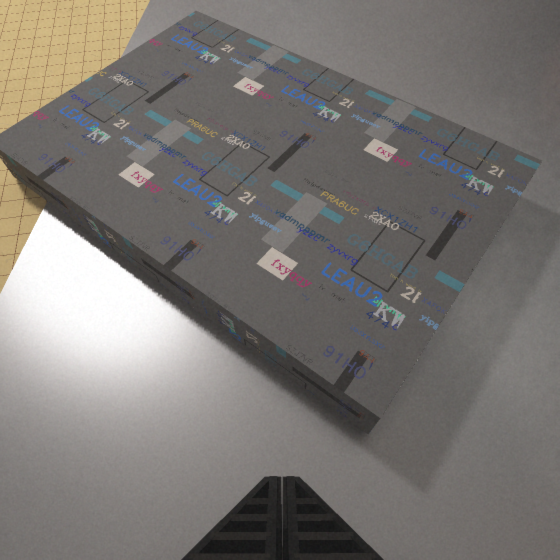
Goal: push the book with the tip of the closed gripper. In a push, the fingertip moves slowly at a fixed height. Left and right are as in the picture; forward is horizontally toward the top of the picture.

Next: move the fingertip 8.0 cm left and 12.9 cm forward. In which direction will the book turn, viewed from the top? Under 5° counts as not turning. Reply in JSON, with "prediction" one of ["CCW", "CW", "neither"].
{"prediction": "CW"}

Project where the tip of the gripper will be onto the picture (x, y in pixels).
(100, 176)

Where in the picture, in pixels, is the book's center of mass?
(260, 169)
